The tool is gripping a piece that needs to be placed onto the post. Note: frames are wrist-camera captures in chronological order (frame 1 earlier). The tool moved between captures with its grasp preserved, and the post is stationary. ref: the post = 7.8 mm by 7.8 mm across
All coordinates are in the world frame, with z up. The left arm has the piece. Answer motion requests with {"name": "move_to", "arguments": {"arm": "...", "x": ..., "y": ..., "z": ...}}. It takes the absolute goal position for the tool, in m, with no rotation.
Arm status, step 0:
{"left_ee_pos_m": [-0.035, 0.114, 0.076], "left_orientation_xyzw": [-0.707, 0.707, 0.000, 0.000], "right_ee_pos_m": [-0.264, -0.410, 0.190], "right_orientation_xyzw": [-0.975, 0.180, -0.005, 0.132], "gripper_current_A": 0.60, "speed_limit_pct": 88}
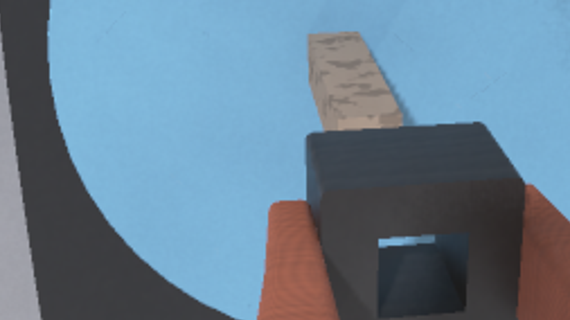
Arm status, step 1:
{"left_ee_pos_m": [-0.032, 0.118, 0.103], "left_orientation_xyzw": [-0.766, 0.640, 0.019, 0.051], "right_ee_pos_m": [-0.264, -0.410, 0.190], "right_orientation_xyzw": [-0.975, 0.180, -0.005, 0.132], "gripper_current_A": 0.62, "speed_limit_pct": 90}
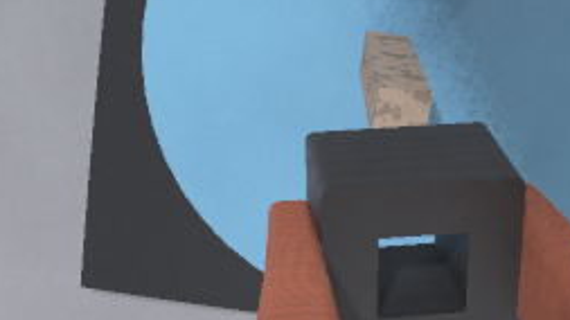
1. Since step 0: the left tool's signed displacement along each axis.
[0.003, 0.004, 0.027]
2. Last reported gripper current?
0.62 A
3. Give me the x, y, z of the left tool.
[-0.032, 0.118, 0.103]
